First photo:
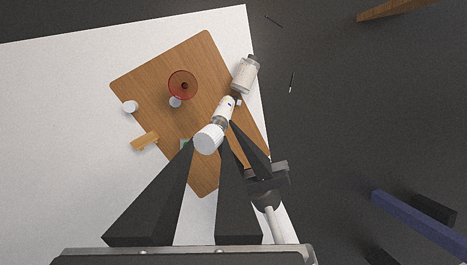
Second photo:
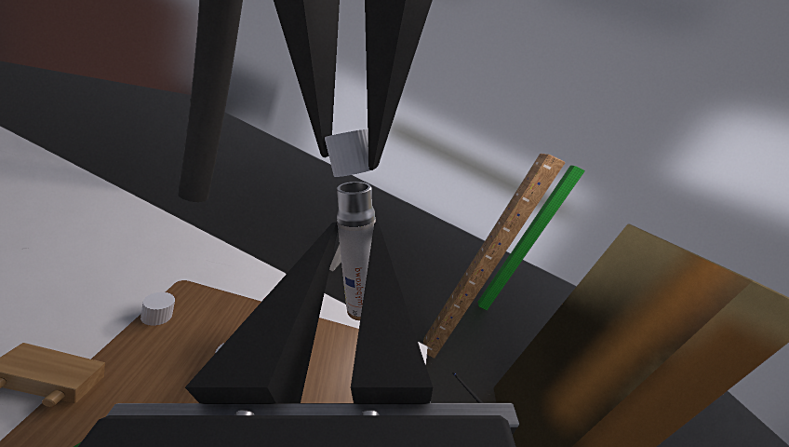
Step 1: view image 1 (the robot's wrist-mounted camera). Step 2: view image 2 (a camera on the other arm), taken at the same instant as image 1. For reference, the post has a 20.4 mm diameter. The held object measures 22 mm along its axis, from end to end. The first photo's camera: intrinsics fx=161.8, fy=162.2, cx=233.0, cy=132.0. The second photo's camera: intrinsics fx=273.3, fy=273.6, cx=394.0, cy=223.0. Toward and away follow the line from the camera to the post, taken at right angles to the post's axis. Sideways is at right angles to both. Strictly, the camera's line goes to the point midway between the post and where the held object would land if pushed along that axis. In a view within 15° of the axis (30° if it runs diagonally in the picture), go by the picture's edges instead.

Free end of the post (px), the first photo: (215, 132)
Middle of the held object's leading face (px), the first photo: (213, 134)
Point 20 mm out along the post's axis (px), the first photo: (211, 142)
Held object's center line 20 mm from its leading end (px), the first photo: (204, 143)
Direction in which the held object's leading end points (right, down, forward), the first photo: [0.34, -0.41, 0.84]
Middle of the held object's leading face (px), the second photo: (355, 172)
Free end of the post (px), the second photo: (354, 187)
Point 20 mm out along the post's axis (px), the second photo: (351, 152)
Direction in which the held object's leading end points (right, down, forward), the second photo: [0.18, 0.94, 0.29]
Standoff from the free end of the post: 8.4 mm
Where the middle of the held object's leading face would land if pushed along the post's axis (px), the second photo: (356, 185)
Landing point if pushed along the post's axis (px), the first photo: (215, 130)
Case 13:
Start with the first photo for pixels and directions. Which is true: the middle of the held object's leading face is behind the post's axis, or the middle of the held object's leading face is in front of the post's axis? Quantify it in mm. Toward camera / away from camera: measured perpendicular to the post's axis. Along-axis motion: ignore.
In front, 2.2 mm
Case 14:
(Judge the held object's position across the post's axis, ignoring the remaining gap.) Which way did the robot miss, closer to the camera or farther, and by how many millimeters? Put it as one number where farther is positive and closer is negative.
-2.2 mm
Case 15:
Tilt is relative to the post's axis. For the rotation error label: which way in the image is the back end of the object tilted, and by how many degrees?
Left, 14°
